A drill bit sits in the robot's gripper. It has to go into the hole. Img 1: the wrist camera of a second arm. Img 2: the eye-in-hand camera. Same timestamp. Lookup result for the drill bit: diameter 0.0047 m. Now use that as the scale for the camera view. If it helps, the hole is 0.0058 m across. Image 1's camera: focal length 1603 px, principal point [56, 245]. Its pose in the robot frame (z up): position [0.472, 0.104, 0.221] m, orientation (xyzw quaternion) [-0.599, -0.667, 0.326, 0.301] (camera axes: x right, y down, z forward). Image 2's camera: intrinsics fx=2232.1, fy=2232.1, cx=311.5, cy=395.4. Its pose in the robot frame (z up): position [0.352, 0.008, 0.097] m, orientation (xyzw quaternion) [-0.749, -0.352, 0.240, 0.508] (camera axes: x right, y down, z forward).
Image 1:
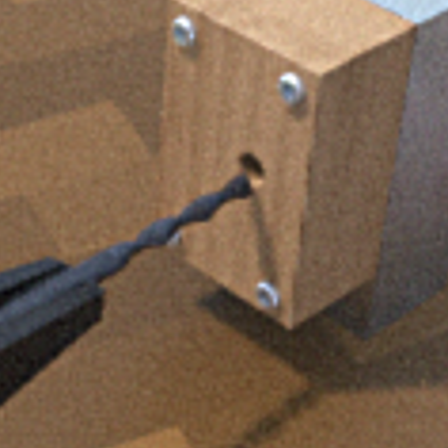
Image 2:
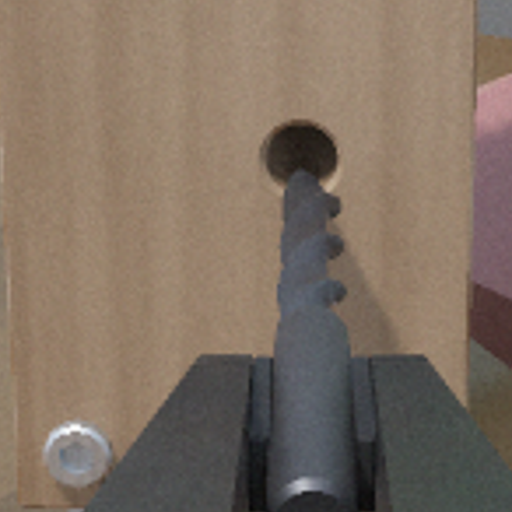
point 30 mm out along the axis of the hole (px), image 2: [276, 283]
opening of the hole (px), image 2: [301, 161]
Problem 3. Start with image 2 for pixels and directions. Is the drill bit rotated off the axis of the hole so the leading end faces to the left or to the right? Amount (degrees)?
2.4° left
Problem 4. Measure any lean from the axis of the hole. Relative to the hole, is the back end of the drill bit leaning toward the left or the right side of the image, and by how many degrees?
Toward the right side, 2.4 degrees
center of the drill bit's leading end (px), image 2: [312, 195]
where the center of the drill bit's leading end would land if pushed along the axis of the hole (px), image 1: [253, 181]
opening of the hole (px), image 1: [250, 168]
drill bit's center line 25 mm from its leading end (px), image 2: [312, 283]
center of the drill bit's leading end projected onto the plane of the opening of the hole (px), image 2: [313, 188]
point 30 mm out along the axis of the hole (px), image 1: [136, 231]
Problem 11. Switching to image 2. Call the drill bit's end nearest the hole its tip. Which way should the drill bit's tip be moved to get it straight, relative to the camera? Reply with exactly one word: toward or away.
toward
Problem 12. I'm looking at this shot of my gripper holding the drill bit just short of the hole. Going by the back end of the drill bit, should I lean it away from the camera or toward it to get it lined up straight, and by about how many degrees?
Away from the camera, 3.2°
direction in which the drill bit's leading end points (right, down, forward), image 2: [0.00, -0.33, 0.95]
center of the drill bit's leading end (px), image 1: [247, 184]
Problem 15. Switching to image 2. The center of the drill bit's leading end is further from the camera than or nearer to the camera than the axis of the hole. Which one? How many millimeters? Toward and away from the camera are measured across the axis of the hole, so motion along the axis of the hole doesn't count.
2.1 mm further
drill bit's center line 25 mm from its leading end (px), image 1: [158, 234]
